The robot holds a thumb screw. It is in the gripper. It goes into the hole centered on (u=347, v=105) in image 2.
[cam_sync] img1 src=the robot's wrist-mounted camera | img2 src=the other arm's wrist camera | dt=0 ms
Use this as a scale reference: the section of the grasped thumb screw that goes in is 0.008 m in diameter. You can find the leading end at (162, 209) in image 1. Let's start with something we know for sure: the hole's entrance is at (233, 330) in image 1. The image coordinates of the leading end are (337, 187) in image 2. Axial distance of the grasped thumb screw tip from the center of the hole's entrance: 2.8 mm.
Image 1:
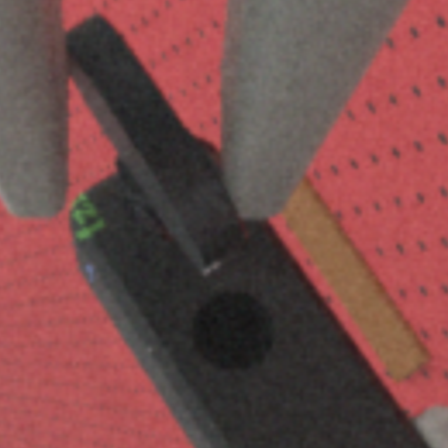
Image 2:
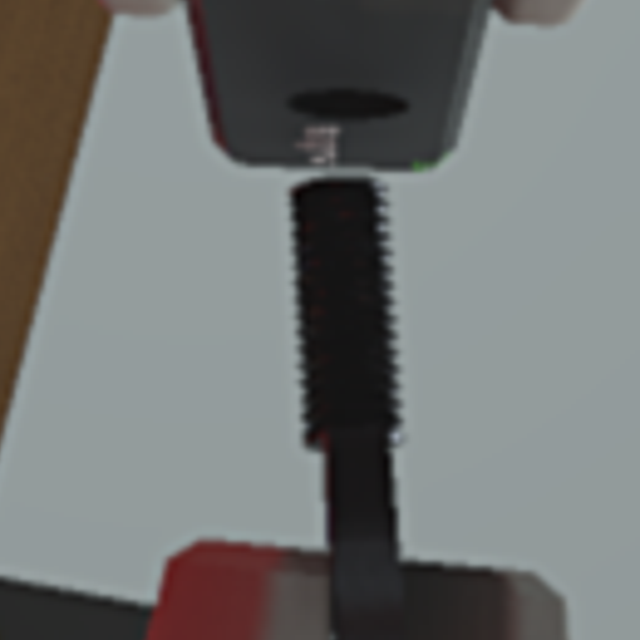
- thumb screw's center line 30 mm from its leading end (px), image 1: (148, 136)
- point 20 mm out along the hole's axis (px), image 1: (239, 278)
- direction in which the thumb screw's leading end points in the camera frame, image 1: [0.12, 0.27, 0.96]
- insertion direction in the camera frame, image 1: [0.09, 0.37, 0.93]
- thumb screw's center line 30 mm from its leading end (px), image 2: (362, 588)
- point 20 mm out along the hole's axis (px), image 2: (342, 387)
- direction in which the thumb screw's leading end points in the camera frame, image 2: [-0.04, -0.92, 0.40]
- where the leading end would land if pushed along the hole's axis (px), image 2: (338, 151)
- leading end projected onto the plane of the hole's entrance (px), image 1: (162, 217)
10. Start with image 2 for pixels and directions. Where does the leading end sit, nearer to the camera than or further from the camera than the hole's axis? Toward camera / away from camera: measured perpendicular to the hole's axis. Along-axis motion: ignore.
further
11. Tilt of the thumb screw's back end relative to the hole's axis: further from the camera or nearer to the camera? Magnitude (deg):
nearer, 4°
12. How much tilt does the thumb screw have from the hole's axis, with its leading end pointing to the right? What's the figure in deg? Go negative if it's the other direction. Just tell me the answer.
-5
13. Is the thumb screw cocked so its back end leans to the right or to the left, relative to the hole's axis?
right
